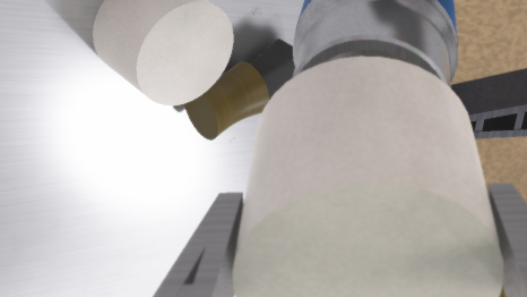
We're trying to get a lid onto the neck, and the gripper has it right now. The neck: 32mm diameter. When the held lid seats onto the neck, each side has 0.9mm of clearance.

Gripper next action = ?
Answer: Swing the lid's tail end 5 degrees to the left, pivoting on its leading end. Move the lid 1.1 mm further from the camera. Then push it straight on.
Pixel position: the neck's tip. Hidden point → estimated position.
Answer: (369, 106)
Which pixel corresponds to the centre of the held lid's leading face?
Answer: (364, 145)
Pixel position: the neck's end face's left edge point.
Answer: (291, 98)
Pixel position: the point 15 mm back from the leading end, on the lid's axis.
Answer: (366, 208)
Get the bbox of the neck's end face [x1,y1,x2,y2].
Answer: [291, 39, 448, 167]
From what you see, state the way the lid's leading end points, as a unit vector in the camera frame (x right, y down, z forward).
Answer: [-0.02, -0.50, 0.87]
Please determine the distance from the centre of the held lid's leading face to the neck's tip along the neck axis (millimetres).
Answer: 12.9
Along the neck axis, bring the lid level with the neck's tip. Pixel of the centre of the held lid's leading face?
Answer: (368, 102)
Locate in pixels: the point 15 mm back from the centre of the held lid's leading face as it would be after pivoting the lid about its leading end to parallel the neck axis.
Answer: (357, 206)
